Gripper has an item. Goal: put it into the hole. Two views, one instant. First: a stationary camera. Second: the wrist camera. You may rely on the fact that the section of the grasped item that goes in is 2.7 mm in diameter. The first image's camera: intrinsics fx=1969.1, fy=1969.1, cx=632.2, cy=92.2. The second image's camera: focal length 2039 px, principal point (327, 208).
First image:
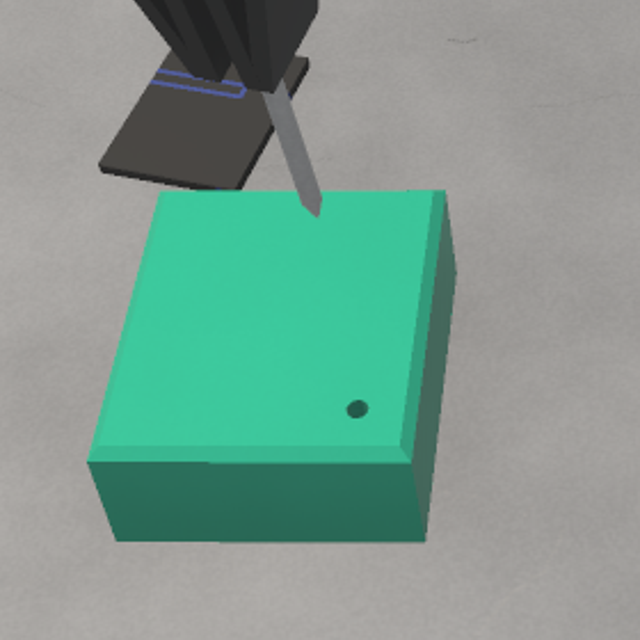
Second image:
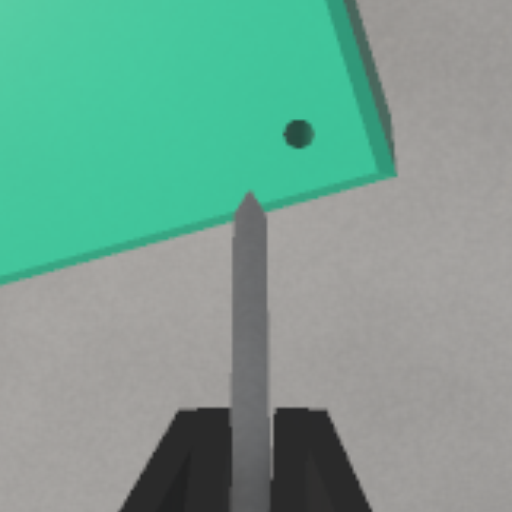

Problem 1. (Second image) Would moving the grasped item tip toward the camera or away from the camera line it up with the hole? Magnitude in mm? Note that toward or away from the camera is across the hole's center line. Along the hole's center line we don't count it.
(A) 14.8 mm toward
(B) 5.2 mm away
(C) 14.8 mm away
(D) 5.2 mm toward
B
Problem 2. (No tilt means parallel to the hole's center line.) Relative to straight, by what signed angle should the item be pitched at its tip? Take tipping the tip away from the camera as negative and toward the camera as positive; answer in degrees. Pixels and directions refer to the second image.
-10°
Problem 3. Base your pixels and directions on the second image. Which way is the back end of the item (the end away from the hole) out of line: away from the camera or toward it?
Away from the camera
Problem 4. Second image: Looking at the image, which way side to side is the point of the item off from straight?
Left
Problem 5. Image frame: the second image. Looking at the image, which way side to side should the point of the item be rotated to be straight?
Right
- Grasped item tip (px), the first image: (317, 216)
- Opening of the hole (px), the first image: (357, 409)
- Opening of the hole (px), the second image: (299, 134)
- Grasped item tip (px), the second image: (249, 192)
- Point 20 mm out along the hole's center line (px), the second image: (296, 208)
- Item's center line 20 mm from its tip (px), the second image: (250, 333)
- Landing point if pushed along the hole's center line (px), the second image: (260, 80)
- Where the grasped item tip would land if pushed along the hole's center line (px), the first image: (348, 371)
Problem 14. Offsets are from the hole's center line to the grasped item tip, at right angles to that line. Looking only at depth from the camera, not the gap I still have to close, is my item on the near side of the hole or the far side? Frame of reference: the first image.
It's on the far side.
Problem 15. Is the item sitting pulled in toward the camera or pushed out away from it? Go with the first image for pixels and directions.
Pushed out away from the camera, 6.5 mm.
